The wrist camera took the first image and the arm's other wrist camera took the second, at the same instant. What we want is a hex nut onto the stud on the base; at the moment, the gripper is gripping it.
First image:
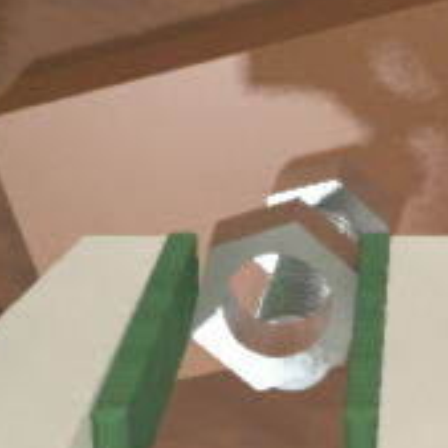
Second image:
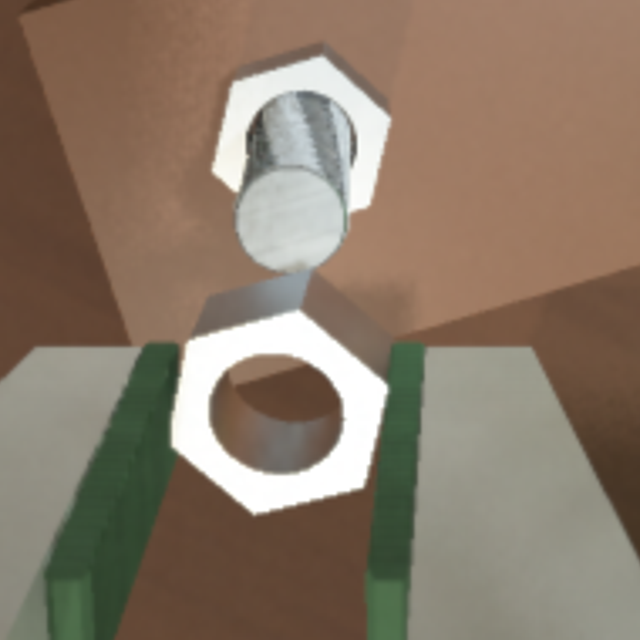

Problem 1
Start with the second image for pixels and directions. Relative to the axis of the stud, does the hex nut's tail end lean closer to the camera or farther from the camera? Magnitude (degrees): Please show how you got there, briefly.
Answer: Leading end at (292, 363)
10 mm back along its center line: (268, 440)
If it were straight, that would be at (285, 422)
The difference has a component of 20.2 px farther from the camera
At about 15.29 px/mm, that's 20.2 / 15.29 = 1.3 mm
Its tail end leans asin(1.3 / 10) = 7° that way, so its leading end points closer to the camera
=> 7° farther

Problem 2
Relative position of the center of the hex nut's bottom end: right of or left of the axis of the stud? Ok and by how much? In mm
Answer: 1.3 mm right

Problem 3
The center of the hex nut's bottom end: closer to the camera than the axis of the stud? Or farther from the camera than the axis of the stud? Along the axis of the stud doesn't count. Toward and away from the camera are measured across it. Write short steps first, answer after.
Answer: The second image: leading end at (292, 363), stud at (290, 221)
The first image: leading end at (281, 274), stud at (289, 354)
Let g be the gap along the axis, d the offset away from the second image's camera, and s the offset to the right in the second image
s ≈ 1.3 mm
In the second image it looks 9.5 mm out along the axis: 0.29 g + 0.96 d - 0.02 s = 9.5
In the first image it looks -6.2 mm out along the axis: 0.55 g - 0.83 d + 0.12 s = -6.2
Solving: g = 2.3 mm, d = 9.2 mm
=> farther

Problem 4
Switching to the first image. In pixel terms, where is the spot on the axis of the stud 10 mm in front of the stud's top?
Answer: (270, 420)

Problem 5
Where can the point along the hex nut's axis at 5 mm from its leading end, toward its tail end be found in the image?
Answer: (278, 298)

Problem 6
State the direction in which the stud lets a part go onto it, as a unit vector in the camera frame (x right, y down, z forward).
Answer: [0.06, -0.29, 0.96]

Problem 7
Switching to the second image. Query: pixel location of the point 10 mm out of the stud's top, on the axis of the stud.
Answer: (284, 266)

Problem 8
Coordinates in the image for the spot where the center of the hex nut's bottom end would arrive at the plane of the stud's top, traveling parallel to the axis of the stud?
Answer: (293, 351)

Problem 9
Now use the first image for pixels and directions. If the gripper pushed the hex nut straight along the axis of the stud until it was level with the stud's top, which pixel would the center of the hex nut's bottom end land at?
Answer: (285, 261)

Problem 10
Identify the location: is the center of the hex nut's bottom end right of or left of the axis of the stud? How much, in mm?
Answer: 2.7 mm left

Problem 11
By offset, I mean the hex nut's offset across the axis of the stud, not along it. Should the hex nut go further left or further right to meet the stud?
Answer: right
